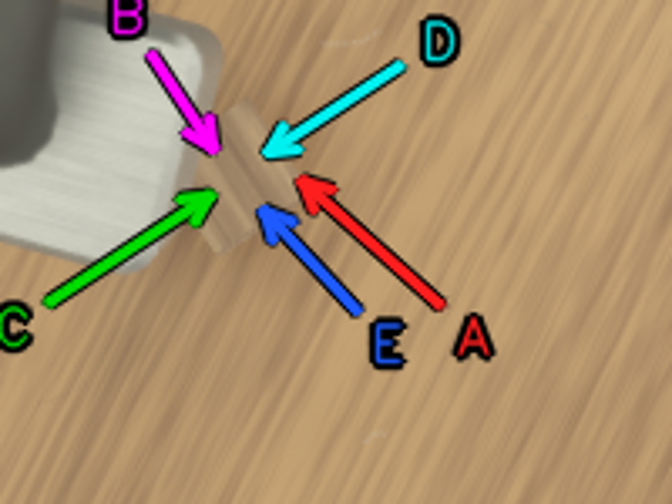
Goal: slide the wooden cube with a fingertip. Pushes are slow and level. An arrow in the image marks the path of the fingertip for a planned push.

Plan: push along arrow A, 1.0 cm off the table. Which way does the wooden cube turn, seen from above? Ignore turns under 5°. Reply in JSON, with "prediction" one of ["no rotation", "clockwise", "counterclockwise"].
{"prediction": "counterclockwise"}
